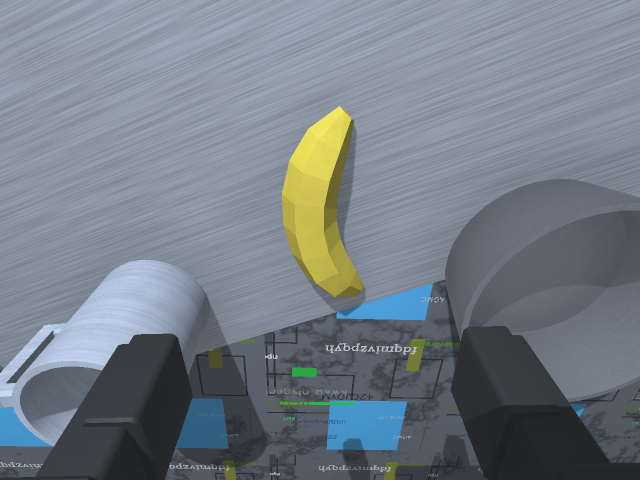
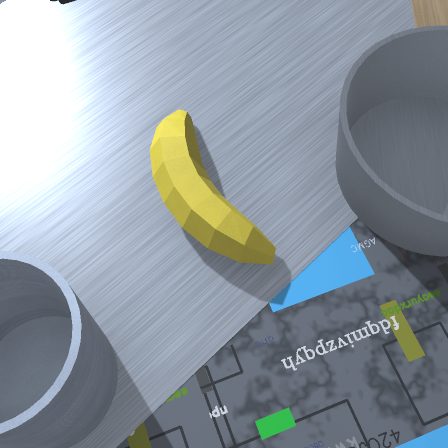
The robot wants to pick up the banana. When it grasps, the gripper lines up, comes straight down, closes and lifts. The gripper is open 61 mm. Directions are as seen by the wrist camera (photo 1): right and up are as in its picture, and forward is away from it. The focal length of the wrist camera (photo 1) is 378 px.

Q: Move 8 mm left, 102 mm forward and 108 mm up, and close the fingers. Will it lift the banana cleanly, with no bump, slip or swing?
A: No
